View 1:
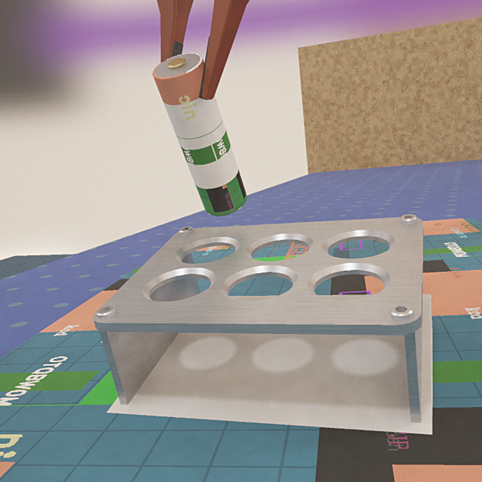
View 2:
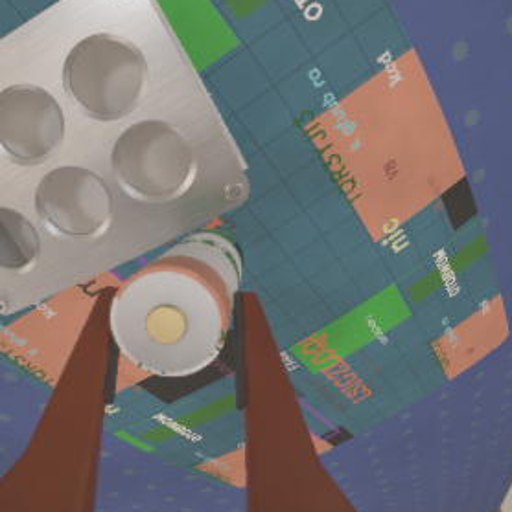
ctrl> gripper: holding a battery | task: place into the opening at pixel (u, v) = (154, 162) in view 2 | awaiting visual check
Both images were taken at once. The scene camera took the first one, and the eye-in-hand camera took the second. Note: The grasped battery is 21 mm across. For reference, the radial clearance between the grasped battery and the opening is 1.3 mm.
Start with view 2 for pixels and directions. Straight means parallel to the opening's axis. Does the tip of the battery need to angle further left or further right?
Further left
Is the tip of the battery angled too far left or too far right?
Too far right
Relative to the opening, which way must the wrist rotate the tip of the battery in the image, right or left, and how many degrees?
Left, 10 degrees
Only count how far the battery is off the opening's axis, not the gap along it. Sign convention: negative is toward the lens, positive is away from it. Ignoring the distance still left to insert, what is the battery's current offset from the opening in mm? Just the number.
29.5
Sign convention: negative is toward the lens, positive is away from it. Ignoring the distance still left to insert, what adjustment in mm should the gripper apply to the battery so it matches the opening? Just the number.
-29.5
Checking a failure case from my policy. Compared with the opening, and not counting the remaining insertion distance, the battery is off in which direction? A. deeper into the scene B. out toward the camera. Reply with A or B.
A
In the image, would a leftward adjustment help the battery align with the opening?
Yes
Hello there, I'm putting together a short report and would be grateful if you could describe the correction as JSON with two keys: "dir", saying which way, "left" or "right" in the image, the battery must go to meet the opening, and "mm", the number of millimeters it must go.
{"dir": "left", "mm": 19.5}
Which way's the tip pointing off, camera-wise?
Away from the camera.
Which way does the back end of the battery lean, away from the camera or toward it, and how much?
Toward the camera, 17 degrees.
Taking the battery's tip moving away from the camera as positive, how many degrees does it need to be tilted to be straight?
-17°
